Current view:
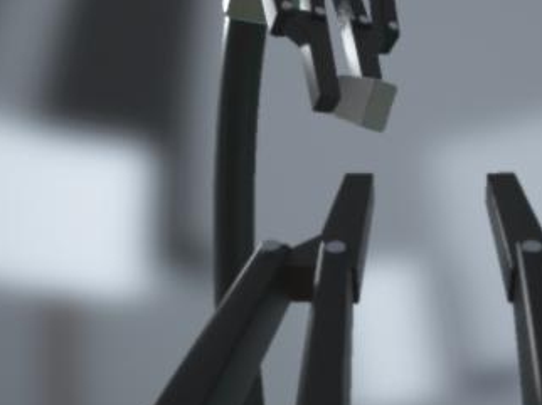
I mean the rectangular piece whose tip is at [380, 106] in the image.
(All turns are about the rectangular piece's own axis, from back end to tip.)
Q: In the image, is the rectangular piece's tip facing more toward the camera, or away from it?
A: Toward

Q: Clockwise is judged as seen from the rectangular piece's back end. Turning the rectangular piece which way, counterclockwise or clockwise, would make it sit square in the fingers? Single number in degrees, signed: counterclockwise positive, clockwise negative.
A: -10

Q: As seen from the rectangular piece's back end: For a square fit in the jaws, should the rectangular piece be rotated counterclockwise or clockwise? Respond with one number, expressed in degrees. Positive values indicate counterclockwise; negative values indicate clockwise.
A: -10
